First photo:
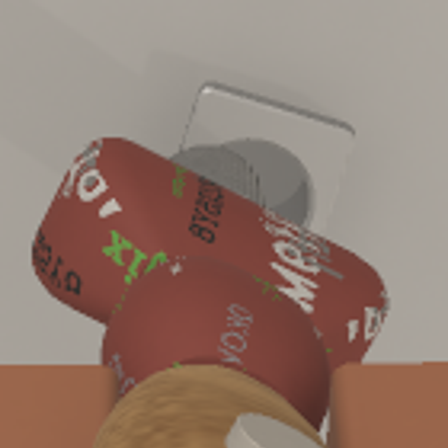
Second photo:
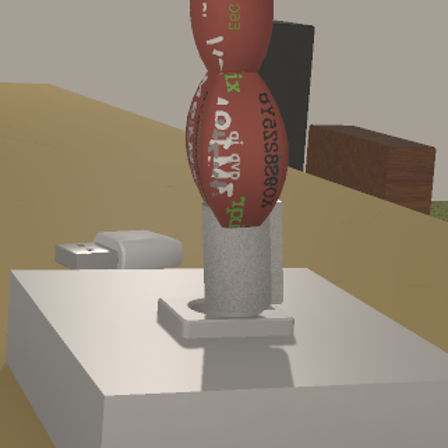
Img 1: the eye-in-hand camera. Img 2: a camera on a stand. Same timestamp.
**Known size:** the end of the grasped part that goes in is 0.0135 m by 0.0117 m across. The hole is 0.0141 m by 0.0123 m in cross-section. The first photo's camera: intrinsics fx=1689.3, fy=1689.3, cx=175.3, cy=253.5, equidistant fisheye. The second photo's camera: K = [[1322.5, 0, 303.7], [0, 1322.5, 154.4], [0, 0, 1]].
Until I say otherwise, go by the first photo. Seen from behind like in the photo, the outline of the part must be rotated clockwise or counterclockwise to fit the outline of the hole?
counterclockwise
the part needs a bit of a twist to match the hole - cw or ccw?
ccw
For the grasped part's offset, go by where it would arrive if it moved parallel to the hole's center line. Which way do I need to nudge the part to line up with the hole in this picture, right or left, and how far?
Right, 5 mm
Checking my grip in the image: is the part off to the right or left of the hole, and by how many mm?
Left, 5 mm
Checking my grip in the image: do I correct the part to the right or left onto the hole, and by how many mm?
Right, 5 mm
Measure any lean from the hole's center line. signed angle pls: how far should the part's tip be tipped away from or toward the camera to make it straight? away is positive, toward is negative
-5°
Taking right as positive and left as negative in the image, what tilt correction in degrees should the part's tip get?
3°
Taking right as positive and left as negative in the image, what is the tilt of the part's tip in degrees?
-3°
